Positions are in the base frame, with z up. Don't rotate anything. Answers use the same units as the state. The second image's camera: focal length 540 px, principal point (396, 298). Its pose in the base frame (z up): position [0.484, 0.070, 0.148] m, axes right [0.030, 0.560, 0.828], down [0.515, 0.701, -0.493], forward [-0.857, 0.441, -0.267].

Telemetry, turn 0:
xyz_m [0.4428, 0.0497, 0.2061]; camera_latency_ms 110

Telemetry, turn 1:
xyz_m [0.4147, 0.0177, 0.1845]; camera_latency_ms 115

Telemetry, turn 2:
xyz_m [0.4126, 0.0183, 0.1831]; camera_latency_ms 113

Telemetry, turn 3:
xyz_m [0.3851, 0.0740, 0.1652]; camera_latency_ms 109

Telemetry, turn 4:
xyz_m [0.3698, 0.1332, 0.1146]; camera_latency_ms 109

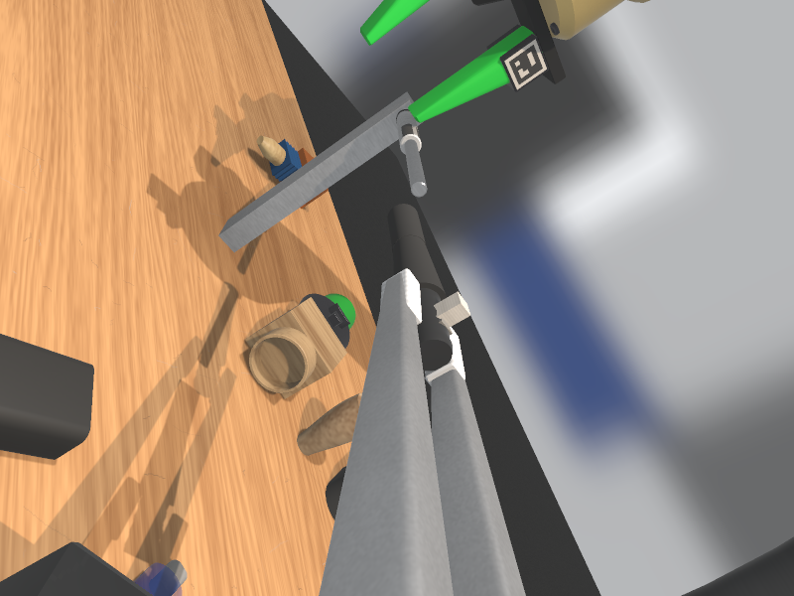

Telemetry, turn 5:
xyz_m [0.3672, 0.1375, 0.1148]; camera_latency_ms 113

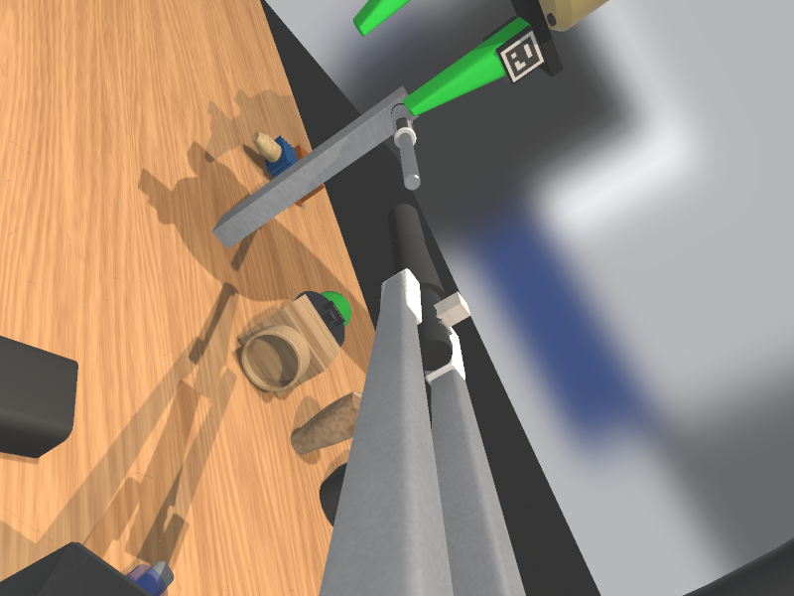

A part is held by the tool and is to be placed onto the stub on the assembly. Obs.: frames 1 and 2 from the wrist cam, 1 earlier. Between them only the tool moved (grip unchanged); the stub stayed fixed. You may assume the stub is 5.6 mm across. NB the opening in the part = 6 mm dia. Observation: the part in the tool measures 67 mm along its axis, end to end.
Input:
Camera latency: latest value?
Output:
113 ms
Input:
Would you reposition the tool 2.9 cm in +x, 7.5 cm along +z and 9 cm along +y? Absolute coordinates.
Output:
[0.3962, 0.2275, 0.1898]
